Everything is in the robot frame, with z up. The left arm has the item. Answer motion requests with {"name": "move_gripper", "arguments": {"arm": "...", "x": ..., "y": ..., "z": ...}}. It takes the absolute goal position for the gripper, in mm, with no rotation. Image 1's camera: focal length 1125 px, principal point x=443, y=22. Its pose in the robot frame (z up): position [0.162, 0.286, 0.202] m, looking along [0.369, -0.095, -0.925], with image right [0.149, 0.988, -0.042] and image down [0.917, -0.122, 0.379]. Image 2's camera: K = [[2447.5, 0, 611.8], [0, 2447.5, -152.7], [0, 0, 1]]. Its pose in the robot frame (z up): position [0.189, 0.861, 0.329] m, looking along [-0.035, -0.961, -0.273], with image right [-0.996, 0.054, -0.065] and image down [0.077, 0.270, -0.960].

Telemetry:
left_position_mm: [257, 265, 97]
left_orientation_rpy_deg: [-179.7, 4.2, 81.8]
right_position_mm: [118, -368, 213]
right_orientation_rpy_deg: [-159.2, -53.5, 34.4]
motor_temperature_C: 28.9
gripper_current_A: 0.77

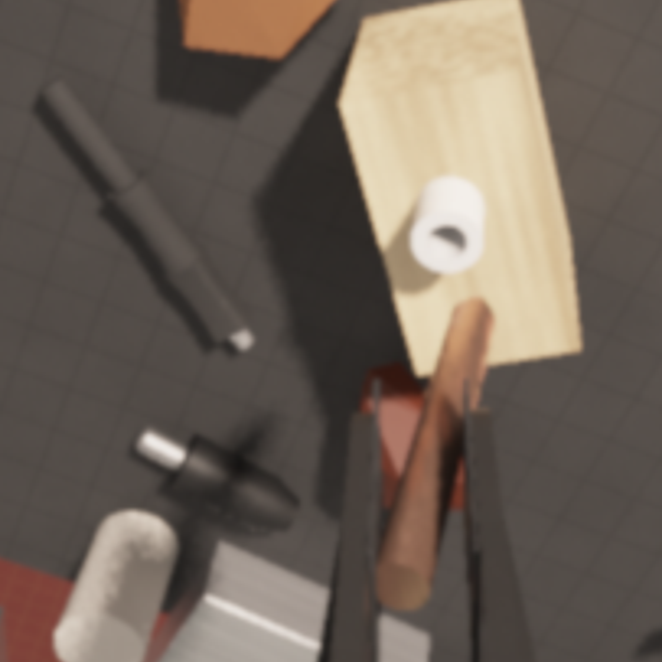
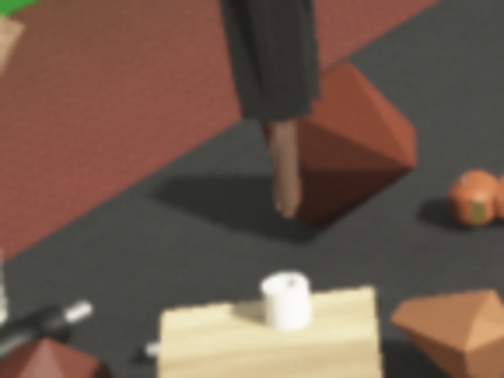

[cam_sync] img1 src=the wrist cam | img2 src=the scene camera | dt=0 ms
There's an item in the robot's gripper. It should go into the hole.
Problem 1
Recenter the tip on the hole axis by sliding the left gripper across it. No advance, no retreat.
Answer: {"name": "move_gripper", "arguments": {"arm": "left", "x": 261, "y": 259, "z": 97}}
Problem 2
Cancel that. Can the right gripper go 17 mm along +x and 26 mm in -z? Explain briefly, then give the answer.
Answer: Now at [118, -368, 213]
Move by [17, 0, -26]
x: 118 + 17 = 135
y: -368 + 0 = -368
z: 213 - 26 = 187
Answer: {"name": "move_gripper", "arguments": {"arm": "right", "x": 135, "y": -368, "z": 187}}
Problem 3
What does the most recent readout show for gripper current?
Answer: 0.77 A
